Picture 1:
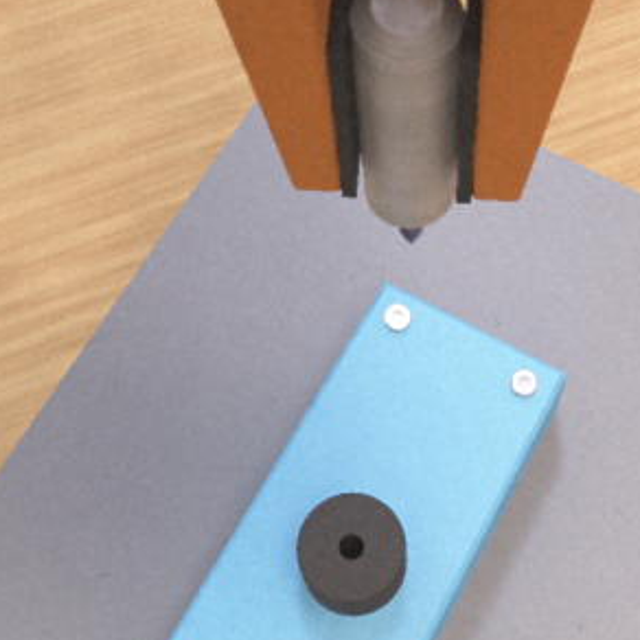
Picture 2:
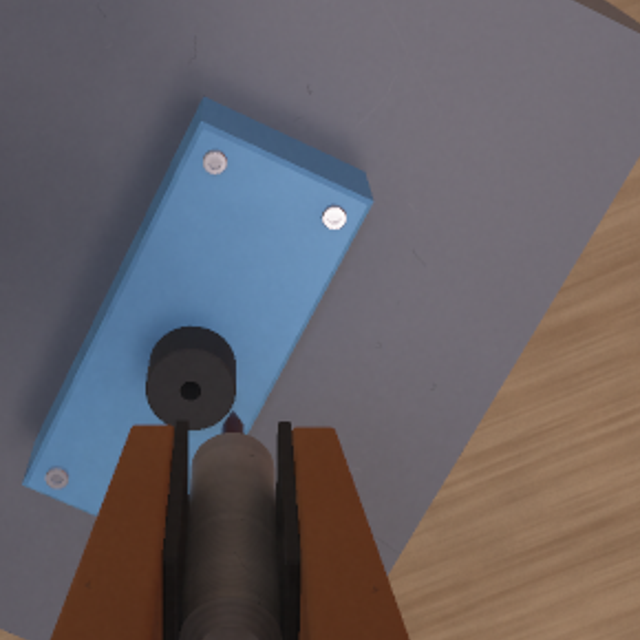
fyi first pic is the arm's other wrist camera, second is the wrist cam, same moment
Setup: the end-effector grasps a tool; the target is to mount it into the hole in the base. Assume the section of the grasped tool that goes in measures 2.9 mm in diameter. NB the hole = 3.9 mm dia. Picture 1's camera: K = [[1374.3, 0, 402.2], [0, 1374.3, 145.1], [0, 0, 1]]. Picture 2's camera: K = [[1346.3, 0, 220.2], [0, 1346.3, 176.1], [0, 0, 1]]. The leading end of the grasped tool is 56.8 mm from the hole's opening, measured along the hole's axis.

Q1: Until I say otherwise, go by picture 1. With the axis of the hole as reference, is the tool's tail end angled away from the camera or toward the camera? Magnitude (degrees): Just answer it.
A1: 0°
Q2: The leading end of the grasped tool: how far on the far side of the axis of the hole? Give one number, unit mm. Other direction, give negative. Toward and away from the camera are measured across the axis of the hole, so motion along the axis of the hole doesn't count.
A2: 23.5
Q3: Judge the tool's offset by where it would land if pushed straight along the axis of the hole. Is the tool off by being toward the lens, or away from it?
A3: Away from the lens, 23.5 mm.
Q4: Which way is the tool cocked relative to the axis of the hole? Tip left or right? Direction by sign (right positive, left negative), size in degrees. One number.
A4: 0
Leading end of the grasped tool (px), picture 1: [411, 242]
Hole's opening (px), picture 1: [351, 547]
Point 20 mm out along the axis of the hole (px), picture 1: [344, 515]
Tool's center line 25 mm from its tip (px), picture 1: [409, 146]
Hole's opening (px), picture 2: [190, 390]
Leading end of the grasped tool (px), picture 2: [233, 412]
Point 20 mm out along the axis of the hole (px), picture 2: [186, 444]
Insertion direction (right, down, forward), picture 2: [0.01, -0.30, 0.95]
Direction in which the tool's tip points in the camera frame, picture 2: [0.01, -0.30, 0.95]
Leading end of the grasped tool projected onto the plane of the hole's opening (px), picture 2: [235, 263]
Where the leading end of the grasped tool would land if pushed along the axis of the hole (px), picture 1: [413, 389]
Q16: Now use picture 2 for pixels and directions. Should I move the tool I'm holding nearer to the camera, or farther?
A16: I should move it farther.
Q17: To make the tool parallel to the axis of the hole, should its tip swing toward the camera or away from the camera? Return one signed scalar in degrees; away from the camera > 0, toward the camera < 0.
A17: 0
